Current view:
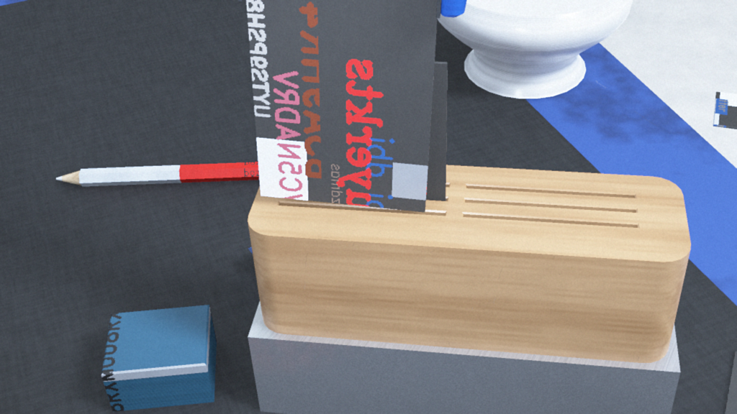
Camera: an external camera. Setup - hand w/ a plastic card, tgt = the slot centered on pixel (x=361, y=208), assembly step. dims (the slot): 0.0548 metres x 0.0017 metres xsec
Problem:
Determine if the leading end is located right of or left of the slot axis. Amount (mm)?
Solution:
left, 6.0 mm
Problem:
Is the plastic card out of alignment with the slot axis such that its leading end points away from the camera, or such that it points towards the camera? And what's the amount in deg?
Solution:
away, 1 degree
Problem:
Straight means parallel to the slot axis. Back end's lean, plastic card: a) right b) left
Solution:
a
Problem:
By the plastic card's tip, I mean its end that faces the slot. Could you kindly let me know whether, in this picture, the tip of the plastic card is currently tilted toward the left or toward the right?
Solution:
The tip is tilted toward the left.
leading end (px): (342,203)
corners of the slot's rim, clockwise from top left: (281,201), (443,211), (442,214), (280,204)
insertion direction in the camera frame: [0.04, 0.78, 0.63]
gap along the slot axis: 2.4 mm
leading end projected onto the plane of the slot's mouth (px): (342,209)
